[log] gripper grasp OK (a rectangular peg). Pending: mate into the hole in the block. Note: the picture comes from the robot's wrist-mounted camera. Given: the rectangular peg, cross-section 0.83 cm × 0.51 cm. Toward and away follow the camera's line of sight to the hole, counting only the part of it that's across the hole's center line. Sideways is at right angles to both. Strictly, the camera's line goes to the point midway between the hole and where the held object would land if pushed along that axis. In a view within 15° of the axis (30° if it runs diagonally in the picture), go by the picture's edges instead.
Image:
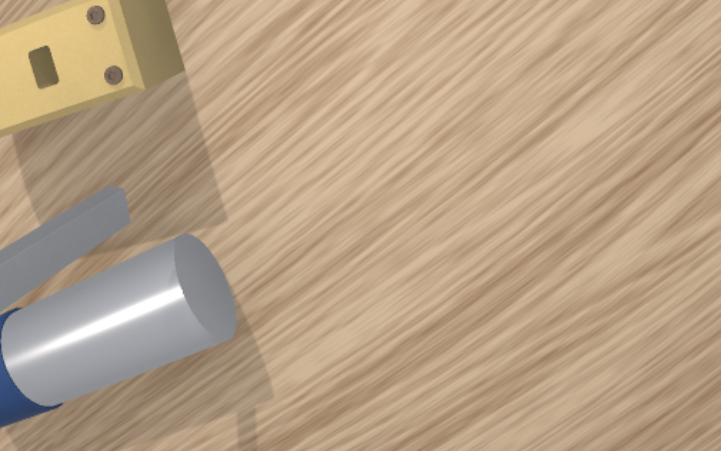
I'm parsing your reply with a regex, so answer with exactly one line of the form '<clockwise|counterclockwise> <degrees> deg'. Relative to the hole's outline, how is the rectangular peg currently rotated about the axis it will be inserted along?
clockwise 15 deg
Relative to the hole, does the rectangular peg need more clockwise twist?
No.
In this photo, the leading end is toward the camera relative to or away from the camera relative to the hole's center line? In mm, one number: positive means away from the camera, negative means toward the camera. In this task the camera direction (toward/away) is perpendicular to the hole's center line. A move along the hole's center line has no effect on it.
-8
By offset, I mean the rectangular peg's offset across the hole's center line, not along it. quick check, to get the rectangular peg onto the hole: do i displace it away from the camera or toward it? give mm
away from the camera, 8 mm
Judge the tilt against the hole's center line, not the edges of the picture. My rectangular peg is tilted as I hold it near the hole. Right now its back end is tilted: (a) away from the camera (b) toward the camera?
a
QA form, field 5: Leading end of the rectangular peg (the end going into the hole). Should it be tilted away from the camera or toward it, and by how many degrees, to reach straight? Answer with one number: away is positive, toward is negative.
22°
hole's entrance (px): (43, 67)
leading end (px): (119, 204)
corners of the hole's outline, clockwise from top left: (27, 52), (48, 44), (60, 82), (38, 90)
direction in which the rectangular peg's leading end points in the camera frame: [0.34, -0.33, 0.88]
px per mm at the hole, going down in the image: 4.2
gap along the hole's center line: 13 mm
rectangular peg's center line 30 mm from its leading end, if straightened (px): (61, 259)
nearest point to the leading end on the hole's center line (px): (16, 75)
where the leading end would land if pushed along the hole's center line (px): (138, 186)
